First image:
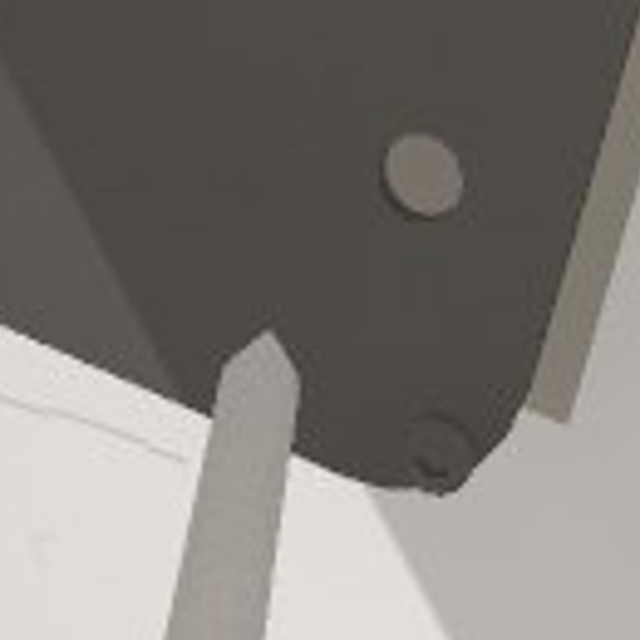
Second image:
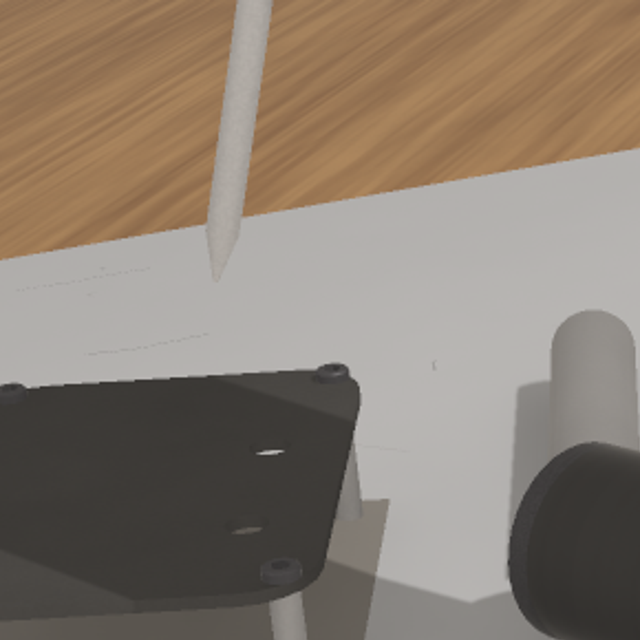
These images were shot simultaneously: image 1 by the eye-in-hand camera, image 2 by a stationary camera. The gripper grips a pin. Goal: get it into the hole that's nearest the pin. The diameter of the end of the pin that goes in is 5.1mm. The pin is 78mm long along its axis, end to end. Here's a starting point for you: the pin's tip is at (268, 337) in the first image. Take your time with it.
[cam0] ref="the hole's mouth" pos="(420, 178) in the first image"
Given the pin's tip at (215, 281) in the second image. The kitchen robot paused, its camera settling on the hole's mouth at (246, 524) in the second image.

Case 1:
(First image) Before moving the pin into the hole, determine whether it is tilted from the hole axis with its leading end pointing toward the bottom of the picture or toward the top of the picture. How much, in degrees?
up, 1°
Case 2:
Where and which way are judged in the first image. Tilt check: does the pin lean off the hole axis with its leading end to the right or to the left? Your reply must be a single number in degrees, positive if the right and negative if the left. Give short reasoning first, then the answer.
Leading end at (268, 337)
30 mm back along its center line: (226, 569)
If it were straight, that would be at (80, 545)
The difference has a component of 139.5 px to the right
At about 17.27 px/mm, that's 139.5 / 17.27 = 8.1 mm
Its rear end leans asin(8.1 / 30) = 16° that way, so its leading end points to the left
Final answer: -16
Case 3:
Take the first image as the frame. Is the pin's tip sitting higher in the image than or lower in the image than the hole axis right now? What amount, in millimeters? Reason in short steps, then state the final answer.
Leading end at (268, 337), hole at (420, 178)
Gap along the axis ≈ 39.4 mm
Pushed straight in, it lands at (430, 157)
Its miss has a component of 21.8 px toward the top of the picture
Scale that way ≈ 12.11 px/mm
Offset = 21.8 / 12.11 = 1.8 mm
Final answer: higher, 1.8 mm
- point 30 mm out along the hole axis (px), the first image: (302, 311)
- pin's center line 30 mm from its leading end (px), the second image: (243, 85)
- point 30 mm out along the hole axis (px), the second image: (220, 344)
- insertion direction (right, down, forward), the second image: [0.06, 0.87, 0.50]
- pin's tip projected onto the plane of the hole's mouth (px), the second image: (250, 519)
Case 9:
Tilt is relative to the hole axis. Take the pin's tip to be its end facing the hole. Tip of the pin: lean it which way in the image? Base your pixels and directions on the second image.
Right
